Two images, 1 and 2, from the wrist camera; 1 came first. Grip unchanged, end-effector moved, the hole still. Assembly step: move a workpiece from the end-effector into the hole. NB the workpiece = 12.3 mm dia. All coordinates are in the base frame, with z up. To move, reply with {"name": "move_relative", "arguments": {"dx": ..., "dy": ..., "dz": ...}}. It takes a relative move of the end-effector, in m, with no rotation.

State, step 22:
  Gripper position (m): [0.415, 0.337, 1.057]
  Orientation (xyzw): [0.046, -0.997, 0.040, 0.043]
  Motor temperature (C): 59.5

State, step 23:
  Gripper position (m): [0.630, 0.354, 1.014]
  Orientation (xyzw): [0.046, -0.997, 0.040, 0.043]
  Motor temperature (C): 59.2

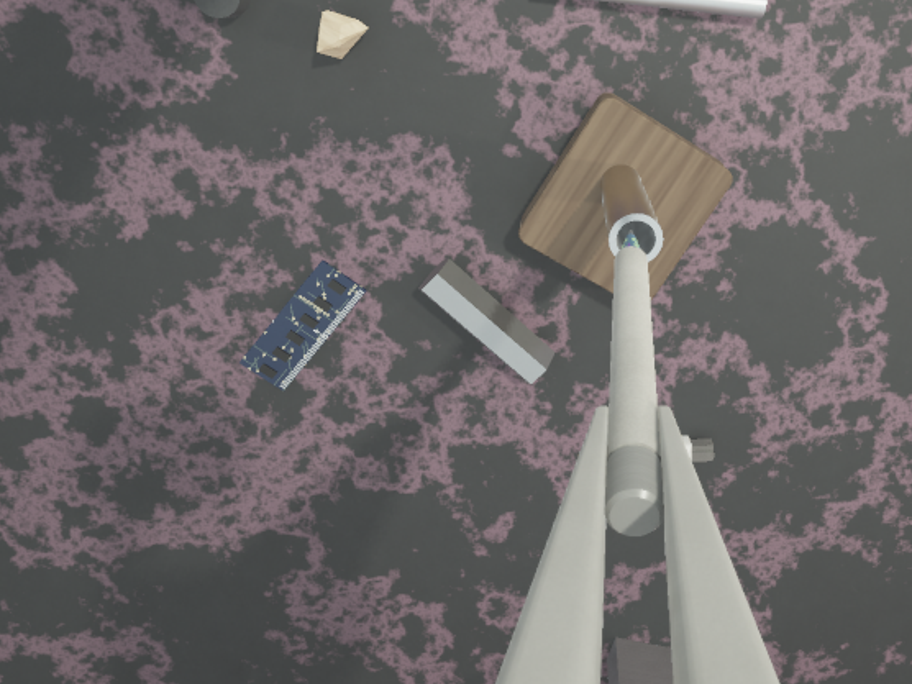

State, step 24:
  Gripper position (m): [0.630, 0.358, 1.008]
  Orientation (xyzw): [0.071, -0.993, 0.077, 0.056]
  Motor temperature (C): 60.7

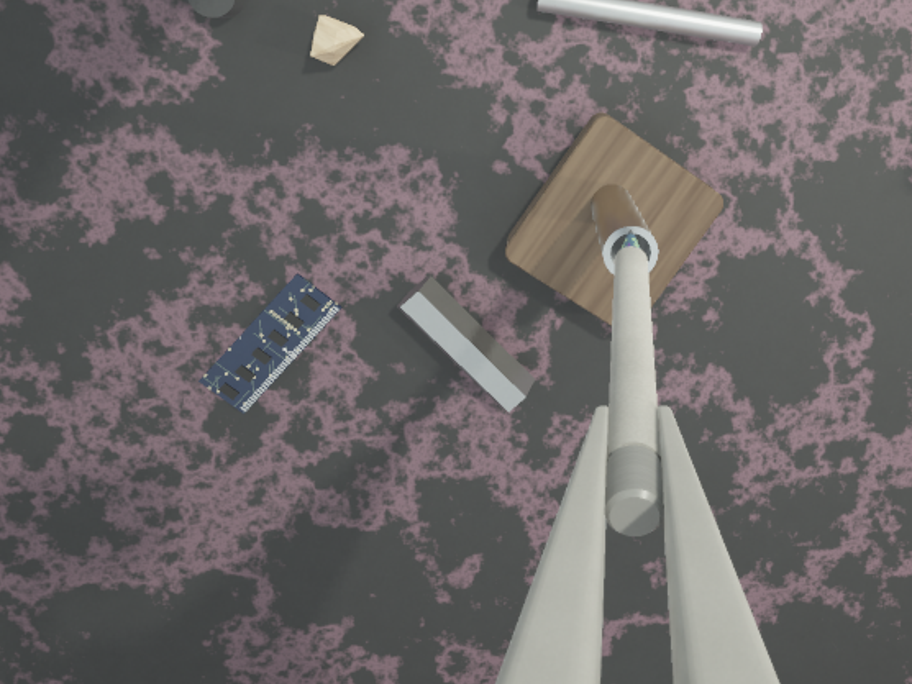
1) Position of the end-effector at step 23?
[0.630, 0.354, 1.014]
